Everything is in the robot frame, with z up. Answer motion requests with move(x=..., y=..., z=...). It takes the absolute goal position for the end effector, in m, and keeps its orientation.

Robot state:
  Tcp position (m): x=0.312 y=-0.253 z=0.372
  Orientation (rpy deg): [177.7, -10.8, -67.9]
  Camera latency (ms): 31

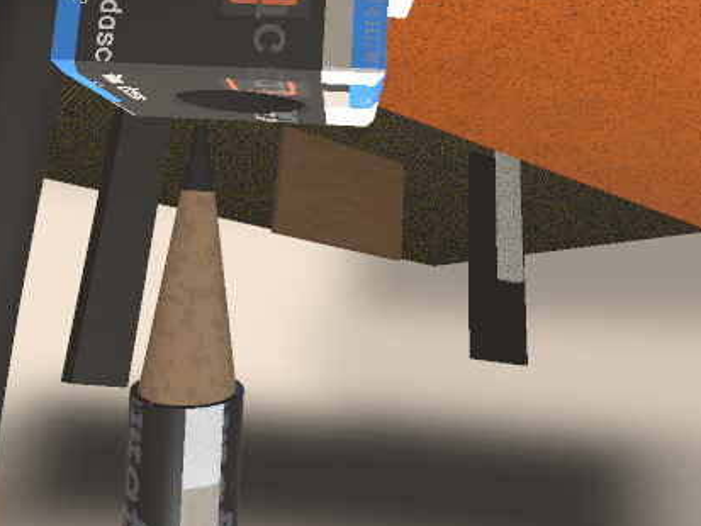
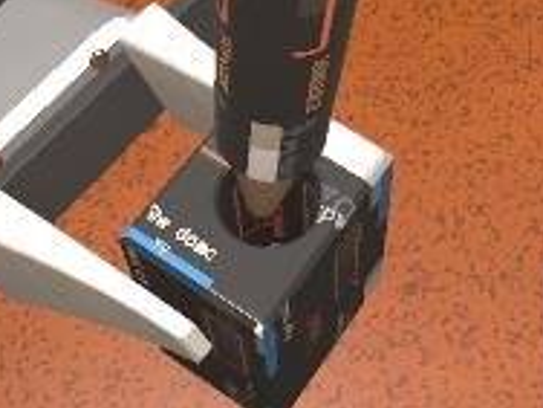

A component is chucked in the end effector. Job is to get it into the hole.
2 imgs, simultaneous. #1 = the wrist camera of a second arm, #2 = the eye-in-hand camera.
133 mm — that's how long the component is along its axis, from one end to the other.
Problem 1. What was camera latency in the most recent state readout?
31 ms
